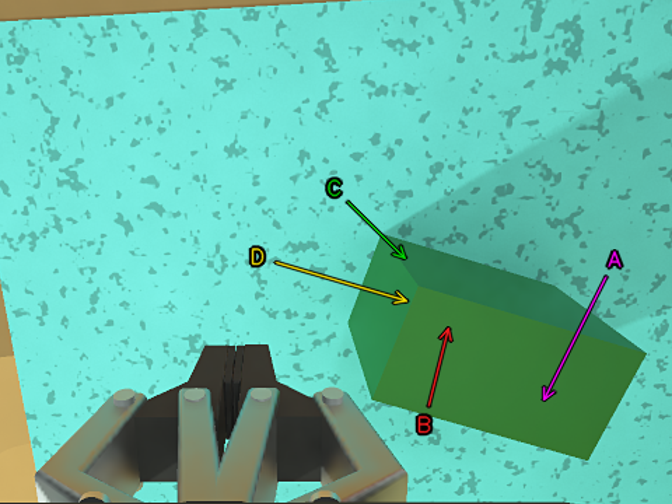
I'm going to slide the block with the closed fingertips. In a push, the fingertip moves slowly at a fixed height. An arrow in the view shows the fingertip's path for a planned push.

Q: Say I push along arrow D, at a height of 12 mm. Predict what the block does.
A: It slides along with almost no turn.
